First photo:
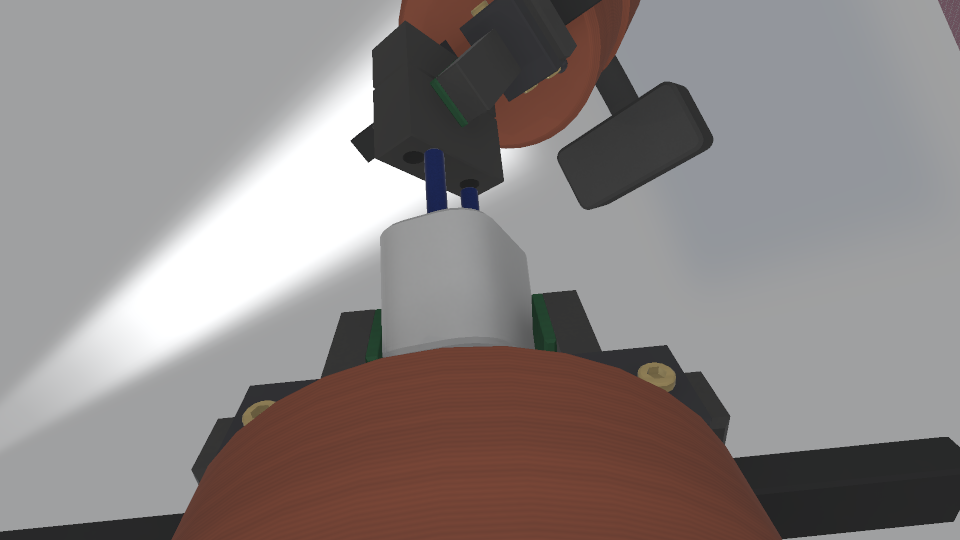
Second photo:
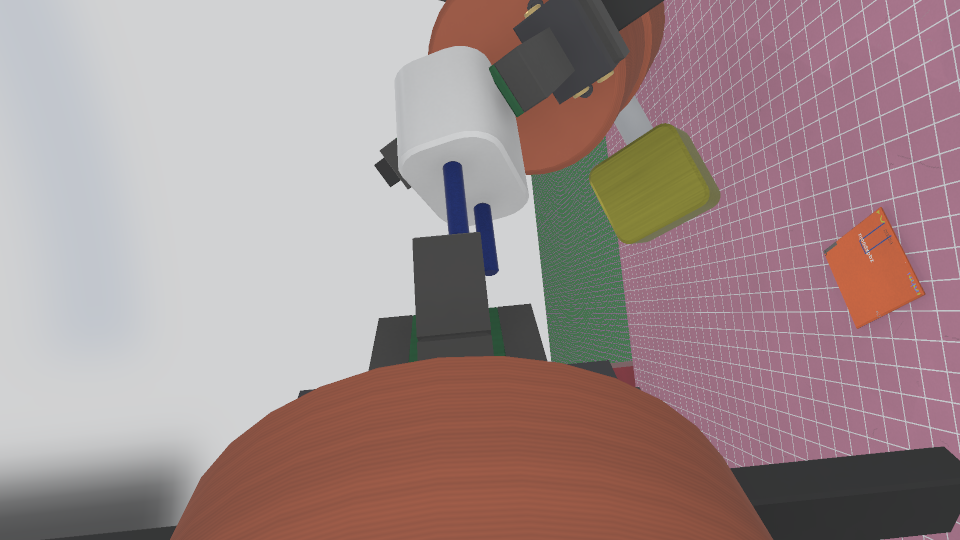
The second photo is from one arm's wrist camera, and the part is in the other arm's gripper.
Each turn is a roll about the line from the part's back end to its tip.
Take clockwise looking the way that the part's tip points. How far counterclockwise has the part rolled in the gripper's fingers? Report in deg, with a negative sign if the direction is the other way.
21

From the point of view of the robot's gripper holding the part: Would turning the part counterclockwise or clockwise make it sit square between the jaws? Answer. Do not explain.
clockwise

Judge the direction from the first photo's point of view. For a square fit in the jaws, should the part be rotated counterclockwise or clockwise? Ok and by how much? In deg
21 degrees clockwise

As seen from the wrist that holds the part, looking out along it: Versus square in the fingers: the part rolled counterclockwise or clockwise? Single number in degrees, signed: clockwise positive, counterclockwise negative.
-21
